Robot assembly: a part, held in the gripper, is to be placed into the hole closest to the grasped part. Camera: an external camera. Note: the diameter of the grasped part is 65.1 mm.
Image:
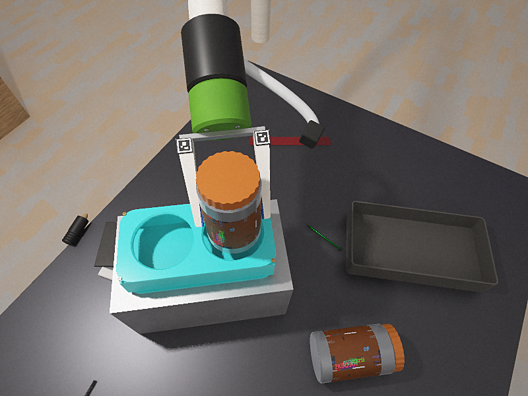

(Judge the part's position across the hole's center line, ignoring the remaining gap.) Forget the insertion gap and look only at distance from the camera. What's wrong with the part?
Too far from the camera.
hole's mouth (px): (232, 231)
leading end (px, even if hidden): (234, 229)
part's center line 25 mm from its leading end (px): (233, 219)
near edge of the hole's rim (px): (235, 259)
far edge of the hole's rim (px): (230, 206)
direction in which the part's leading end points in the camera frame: [-0.01, 0.53, 0.85]
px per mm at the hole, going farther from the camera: 0.7

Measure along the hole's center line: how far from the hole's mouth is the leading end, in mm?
Can't tell exactly from this far: roughly 0 to 18 mm. A closer look would settle it.
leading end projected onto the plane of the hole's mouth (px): (234, 229)
